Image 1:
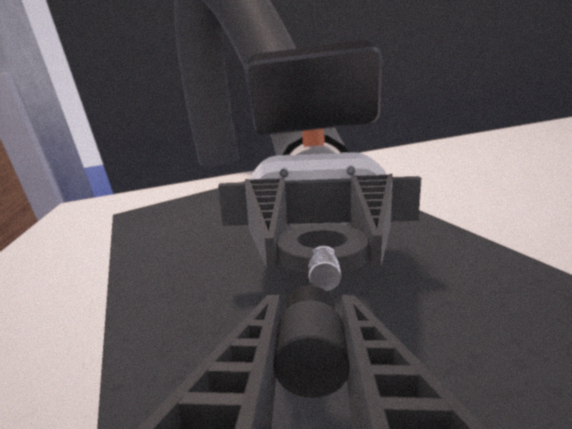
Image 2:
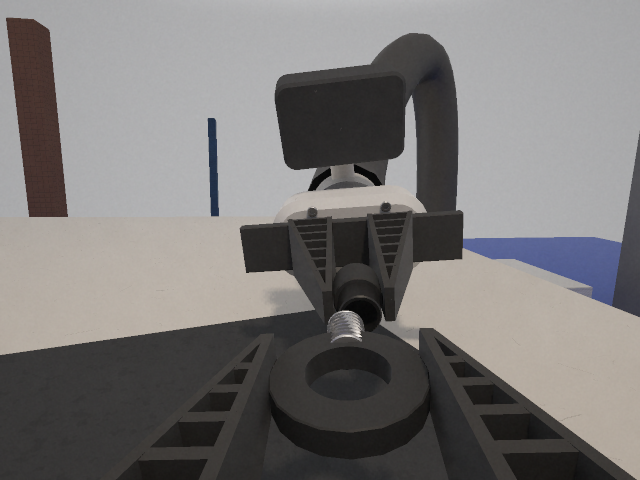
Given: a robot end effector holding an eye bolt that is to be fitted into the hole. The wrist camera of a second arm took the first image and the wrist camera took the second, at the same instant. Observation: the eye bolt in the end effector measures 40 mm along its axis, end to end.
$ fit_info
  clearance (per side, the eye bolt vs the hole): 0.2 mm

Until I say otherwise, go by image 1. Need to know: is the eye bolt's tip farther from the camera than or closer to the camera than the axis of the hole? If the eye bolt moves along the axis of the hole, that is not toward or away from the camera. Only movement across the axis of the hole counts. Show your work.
Image 1: tip at [325, 277], hole at [310, 306]
Image 2: tip at [345, 326], hole at [360, 316]
Let g be the gap along the axis, d the offset away from image 1's camera, and s the offset to the right in image 1
s ≈ 4.5 mm
In image 1 it looks 8.4 mm out along the axis: 0.53 g - 0.85 d + 0.04 s = 8.4
In image 2 it looks 2.2 mm out along the axis: 0.47 g + 0.88 d - 0.09 s = 2.2
Solving: g = 10.9 mm, d = -2.9 mm
=> Closer
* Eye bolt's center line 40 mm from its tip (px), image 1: [320, 231]
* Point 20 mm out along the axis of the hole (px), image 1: [310, 272]
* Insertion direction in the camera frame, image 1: [-0.06, 0.30, -0.95]
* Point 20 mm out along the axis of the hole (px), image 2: [364, 354]
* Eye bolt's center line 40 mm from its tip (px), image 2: [351, 443]
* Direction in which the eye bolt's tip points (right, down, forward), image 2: [0.04, -0.29, 0.96]
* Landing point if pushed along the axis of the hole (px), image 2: [344, 307]
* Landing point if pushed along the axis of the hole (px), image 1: [326, 296]
